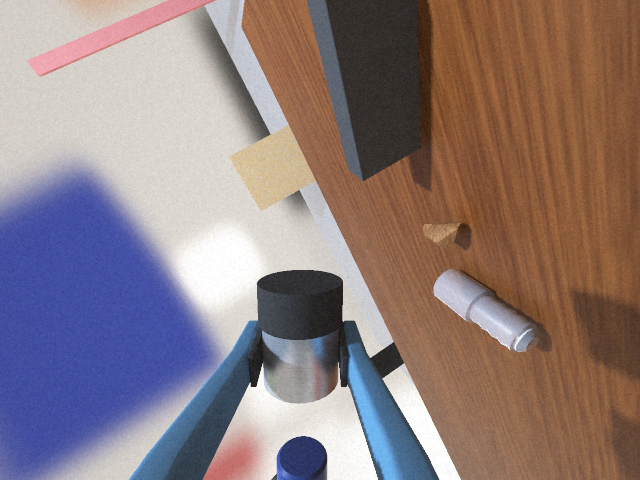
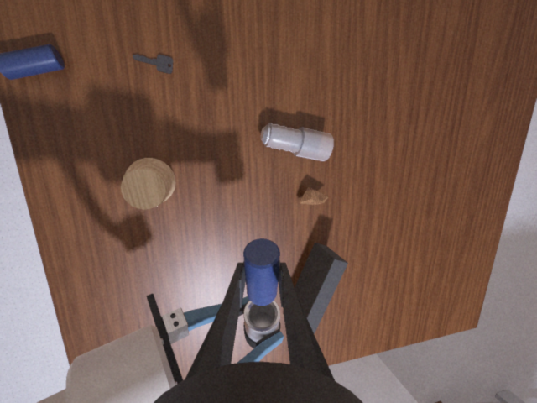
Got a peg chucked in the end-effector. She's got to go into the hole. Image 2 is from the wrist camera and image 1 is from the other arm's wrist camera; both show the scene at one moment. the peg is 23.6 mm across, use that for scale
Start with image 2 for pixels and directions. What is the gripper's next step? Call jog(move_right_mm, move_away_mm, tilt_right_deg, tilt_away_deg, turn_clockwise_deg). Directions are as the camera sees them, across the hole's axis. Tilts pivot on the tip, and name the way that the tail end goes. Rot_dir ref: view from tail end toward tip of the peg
jog(0.0, 0.1, 0, 0, 0)
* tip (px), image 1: (302, 454)
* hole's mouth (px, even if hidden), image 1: (301, 377)
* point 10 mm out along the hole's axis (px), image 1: (301, 398)
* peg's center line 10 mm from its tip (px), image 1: (302, 473)
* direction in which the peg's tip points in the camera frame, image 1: [0.00, -0.99, -0.15]
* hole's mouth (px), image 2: (262, 312)
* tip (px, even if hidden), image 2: (261, 291)
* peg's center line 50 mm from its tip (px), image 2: (261, 254)
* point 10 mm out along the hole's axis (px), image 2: (262, 308)
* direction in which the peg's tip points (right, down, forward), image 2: [-0.02, 0.69, 0.72]
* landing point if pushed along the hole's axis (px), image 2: (262, 313)
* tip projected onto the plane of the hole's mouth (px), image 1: (301, 377)
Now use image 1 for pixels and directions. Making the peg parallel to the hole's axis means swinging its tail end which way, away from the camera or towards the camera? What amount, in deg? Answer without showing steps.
0 degrees
